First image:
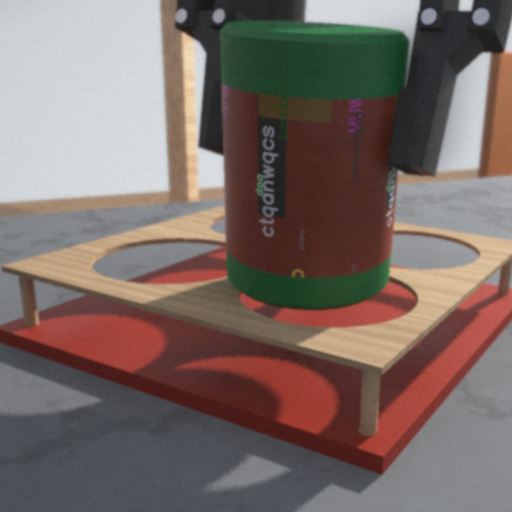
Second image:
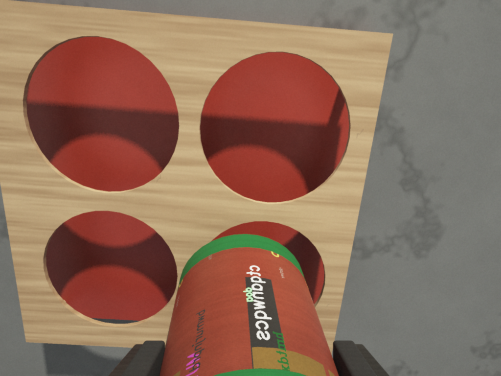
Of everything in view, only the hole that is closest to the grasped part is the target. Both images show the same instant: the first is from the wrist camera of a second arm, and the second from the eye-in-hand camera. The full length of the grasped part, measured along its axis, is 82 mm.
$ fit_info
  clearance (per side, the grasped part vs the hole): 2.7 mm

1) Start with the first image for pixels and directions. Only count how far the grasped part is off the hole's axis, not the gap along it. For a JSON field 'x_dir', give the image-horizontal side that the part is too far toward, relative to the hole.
left
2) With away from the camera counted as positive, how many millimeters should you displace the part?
-4.4 mm
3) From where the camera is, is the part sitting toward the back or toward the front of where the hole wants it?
back
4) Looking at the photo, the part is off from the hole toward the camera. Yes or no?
No
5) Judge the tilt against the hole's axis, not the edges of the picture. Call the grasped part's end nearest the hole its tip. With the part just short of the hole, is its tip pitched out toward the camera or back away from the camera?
Back away from the camera
